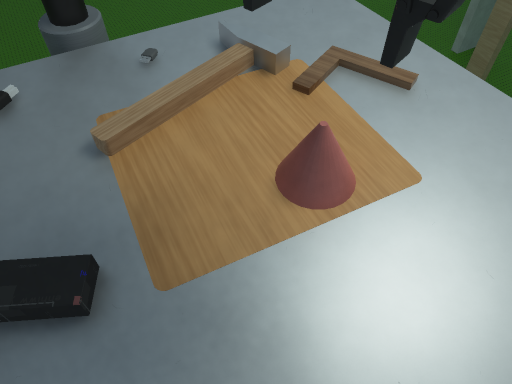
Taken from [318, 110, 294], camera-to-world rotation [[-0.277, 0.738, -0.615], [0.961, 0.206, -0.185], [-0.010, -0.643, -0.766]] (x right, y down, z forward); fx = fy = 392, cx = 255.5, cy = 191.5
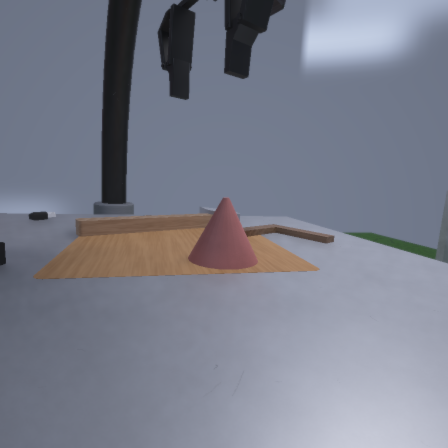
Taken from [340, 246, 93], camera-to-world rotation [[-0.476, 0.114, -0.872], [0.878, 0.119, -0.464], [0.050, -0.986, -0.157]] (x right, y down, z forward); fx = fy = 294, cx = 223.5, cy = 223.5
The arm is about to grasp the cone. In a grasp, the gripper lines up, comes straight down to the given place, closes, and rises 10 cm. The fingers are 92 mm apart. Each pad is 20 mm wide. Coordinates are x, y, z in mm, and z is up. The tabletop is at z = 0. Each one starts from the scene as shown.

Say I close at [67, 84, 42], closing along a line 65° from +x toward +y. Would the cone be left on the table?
Yes.

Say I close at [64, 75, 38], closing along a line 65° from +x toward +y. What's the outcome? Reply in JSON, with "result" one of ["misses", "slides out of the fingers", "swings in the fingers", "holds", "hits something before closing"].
{"result": "slides out of the fingers"}
